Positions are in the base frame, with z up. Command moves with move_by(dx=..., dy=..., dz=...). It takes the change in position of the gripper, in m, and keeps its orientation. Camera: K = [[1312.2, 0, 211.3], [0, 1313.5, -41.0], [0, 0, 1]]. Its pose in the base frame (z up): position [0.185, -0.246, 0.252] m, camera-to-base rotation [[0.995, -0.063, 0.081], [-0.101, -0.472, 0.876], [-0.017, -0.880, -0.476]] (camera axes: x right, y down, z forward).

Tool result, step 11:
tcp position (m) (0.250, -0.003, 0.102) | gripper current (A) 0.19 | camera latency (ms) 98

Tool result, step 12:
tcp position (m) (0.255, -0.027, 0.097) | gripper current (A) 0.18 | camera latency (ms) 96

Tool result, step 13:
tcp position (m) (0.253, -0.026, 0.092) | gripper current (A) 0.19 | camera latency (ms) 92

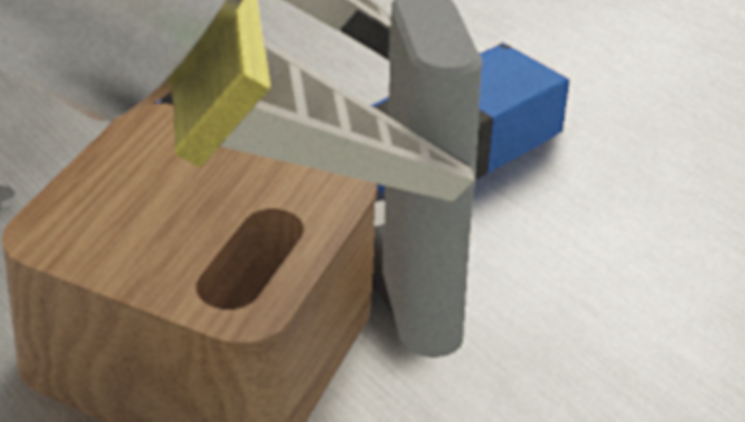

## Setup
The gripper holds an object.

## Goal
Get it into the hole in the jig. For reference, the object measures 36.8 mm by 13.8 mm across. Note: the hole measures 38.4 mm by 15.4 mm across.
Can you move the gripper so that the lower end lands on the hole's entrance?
move_by(dx=-0.036, dy=0.022, dz=-0.001)
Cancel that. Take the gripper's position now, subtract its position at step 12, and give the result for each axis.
(-0.002, 0.001, -0.005)
